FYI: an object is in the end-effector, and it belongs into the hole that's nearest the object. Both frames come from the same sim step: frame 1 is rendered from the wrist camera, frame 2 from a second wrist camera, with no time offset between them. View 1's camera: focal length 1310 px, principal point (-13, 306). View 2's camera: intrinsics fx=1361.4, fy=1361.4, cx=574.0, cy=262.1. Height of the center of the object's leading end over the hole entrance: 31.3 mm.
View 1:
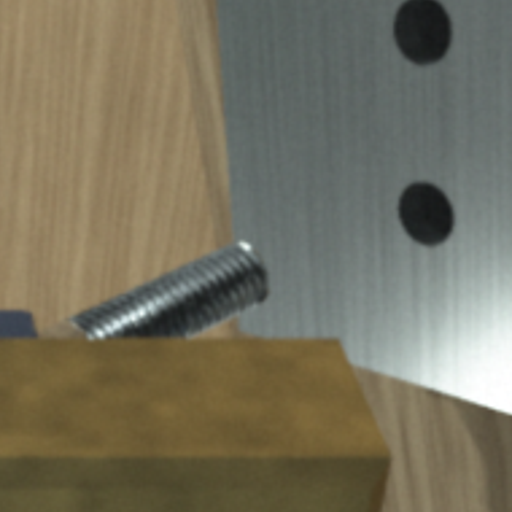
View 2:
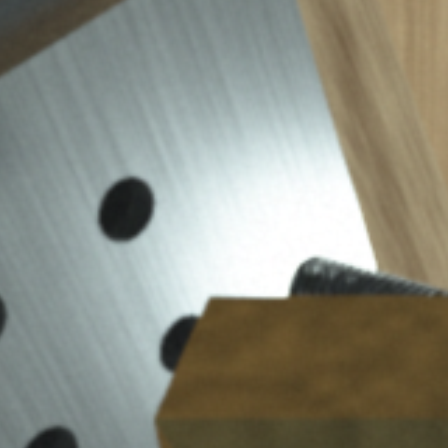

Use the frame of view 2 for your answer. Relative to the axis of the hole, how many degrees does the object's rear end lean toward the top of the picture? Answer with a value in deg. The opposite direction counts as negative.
4.4
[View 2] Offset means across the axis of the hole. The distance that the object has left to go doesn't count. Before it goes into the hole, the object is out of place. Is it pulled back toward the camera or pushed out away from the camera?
Pushed out
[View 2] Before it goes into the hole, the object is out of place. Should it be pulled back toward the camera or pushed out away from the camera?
Pulled back
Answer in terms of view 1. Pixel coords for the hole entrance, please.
(425, 214)
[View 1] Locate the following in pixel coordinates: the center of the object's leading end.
(247, 272)
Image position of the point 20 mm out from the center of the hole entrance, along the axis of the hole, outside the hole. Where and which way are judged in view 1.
(319, 256)
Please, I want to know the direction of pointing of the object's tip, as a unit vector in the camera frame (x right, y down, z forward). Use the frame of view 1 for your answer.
[0.82, -0.36, 0.45]
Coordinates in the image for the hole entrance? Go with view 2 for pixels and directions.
(126, 209)
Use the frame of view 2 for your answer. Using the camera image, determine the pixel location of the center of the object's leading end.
(310, 286)
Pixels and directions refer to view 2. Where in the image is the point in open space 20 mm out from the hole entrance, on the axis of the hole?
(235, 255)
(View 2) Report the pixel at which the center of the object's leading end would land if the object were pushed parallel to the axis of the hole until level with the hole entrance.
(133, 212)
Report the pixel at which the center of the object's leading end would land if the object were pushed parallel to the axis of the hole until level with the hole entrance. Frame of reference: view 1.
(420, 205)
